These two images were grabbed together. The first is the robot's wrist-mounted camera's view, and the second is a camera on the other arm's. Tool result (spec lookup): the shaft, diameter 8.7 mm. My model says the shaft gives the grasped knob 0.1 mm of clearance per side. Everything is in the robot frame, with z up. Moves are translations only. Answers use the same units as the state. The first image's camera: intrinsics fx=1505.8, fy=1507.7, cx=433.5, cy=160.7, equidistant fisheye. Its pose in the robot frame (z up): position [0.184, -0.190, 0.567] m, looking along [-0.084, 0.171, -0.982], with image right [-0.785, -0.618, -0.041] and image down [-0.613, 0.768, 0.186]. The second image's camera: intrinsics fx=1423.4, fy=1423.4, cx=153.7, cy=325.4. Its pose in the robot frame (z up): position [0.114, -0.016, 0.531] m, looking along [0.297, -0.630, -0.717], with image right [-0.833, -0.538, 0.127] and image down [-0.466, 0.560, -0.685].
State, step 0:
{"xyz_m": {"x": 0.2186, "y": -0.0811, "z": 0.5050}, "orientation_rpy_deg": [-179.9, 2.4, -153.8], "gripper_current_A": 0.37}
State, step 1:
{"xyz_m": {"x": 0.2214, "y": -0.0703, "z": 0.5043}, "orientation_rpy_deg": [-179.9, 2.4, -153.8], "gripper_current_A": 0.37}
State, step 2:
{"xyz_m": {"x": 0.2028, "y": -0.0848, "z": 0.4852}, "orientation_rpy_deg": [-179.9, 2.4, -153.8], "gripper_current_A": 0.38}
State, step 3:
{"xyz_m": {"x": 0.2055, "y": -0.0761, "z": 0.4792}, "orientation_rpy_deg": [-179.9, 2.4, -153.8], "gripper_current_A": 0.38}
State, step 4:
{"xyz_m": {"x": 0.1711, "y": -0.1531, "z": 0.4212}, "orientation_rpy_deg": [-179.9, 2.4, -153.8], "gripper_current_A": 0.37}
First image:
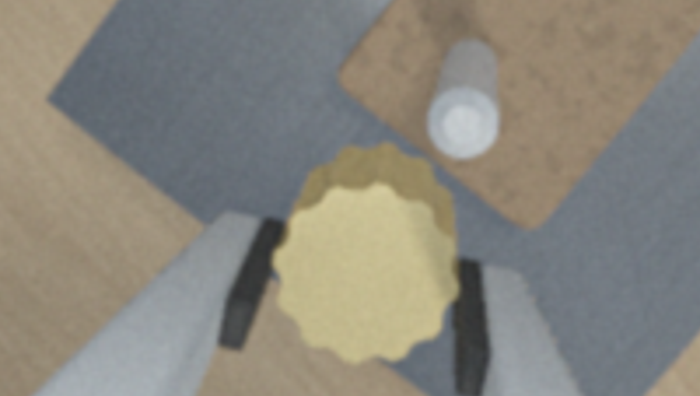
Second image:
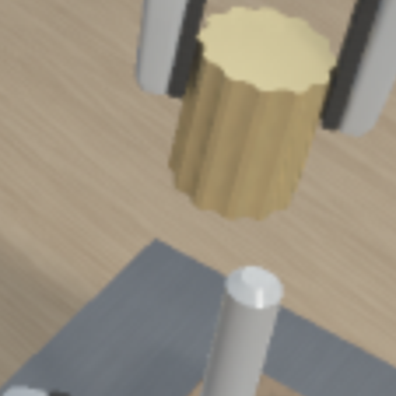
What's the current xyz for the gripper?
{"x": 0.1711, "y": -0.1531, "z": 0.4212}
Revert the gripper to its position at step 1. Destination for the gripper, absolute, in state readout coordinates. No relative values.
{"x": 0.2214, "y": -0.0703, "z": 0.5043}
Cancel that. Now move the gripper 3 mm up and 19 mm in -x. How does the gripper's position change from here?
{"x": -0.0190, "y": 0.0000, "z": 0.0030}
